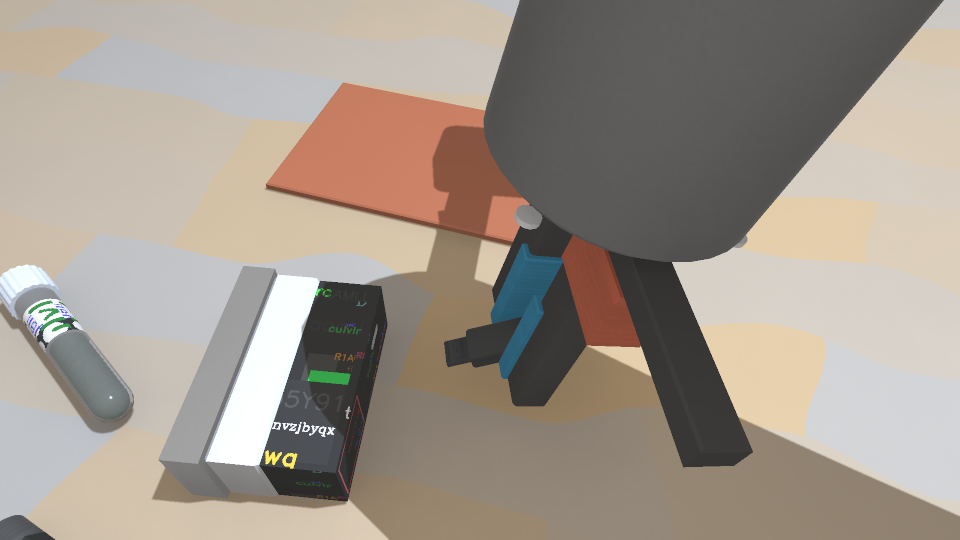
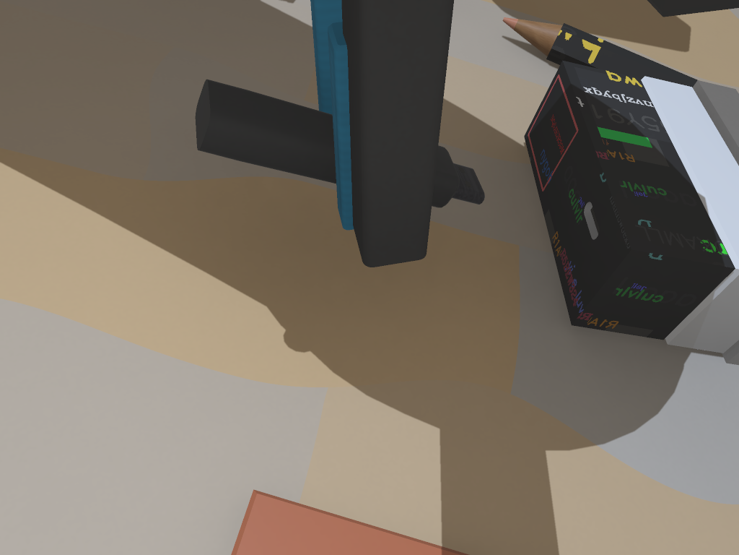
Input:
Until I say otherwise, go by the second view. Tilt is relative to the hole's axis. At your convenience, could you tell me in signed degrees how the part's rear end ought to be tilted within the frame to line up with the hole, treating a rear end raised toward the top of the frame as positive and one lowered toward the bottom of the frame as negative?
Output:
-3°

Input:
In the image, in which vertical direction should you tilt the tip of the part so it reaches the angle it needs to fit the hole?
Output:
Up

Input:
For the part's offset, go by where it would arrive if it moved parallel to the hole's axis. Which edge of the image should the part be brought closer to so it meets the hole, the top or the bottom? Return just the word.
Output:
bottom

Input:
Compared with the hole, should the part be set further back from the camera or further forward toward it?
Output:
Further forward

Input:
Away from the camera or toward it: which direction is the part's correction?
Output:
Toward the camera.

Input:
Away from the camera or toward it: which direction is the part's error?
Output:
Away from the camera.

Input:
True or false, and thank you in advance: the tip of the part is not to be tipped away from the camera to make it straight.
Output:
True
